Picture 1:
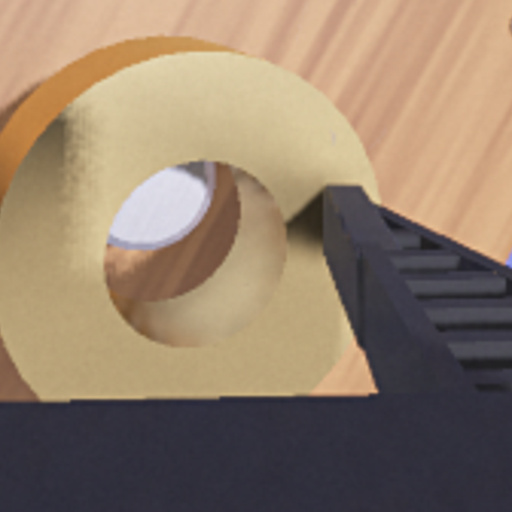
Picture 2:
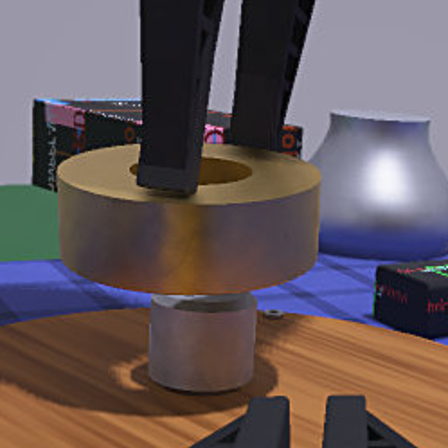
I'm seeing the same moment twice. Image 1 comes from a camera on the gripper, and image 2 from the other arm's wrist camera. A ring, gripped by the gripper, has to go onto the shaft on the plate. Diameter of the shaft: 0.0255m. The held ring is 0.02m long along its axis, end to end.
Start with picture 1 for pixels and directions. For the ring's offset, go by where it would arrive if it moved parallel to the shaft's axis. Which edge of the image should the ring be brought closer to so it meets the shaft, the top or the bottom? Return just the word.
top

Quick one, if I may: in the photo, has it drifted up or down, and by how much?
Down, 3.7 mm

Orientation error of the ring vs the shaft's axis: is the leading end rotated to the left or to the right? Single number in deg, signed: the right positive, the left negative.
-6

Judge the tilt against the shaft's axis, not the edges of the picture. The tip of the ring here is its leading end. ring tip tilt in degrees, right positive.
-6
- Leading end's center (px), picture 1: (159, 217)
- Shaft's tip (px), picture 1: (146, 182)
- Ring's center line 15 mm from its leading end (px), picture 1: (187, 244)
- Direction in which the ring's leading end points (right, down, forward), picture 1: [-0.31, -0.13, 0.94]
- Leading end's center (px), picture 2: (191, 252)
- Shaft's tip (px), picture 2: (205, 290)
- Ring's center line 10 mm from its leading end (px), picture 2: (191, 211)
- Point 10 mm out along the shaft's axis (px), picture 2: (207, 249)
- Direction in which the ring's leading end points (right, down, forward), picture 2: [-0.06, 0.95, 0.31]
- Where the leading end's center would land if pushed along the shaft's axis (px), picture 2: (189, 288)
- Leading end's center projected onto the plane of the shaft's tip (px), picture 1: (150, 203)
